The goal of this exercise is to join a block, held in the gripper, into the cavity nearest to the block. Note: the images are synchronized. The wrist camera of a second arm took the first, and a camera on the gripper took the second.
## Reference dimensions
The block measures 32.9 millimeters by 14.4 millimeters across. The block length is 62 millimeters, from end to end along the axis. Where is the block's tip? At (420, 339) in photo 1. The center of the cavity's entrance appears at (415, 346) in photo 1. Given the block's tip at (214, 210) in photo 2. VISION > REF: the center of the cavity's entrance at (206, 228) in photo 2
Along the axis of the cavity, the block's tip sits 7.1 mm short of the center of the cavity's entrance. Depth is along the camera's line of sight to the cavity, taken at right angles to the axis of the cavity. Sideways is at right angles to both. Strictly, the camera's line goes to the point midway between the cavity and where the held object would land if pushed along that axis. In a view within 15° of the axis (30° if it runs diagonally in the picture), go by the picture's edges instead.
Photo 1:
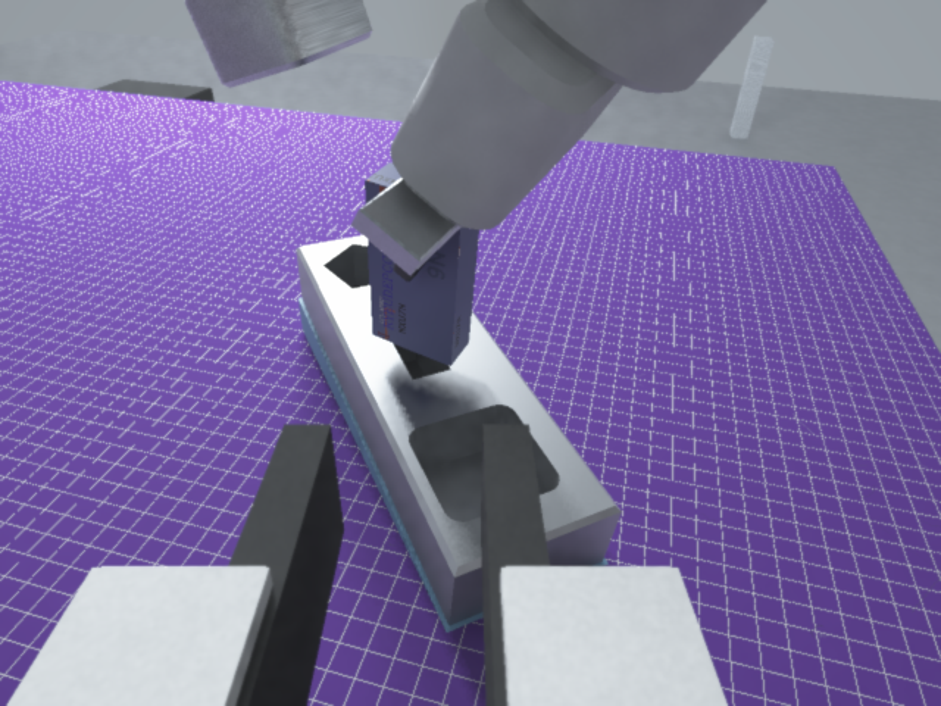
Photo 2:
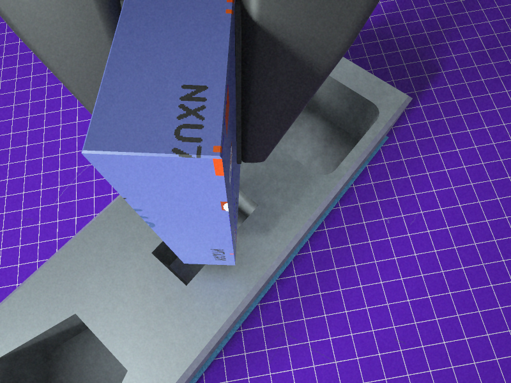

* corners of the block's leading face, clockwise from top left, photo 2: (196, 161), (240, 163), (235, 265), (184, 263)
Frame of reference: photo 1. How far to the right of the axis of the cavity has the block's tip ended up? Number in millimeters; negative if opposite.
+1.9
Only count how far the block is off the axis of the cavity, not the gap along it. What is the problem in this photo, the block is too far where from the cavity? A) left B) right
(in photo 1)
B
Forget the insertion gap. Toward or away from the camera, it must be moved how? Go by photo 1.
Away from the camera
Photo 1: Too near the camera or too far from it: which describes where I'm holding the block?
Too near the camera.
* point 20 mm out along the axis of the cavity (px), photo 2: (197, 206)
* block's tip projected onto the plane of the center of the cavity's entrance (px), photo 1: (420, 353)
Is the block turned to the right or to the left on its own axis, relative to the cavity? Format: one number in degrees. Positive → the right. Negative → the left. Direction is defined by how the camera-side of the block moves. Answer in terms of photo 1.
+38
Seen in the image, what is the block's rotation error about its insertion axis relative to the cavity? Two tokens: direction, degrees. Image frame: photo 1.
anticlockwise 38
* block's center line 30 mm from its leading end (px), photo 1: (421, 272)
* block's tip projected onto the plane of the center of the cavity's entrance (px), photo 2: (216, 217)
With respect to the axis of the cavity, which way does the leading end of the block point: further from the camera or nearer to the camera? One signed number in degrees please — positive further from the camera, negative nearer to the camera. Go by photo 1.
+1
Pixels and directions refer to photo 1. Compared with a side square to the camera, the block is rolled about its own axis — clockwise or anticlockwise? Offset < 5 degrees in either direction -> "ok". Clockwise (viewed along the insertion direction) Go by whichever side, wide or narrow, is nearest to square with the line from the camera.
clockwise
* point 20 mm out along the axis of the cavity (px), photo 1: (416, 304)
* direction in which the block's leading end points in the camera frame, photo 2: [-0.04, 0.39, 0.92]
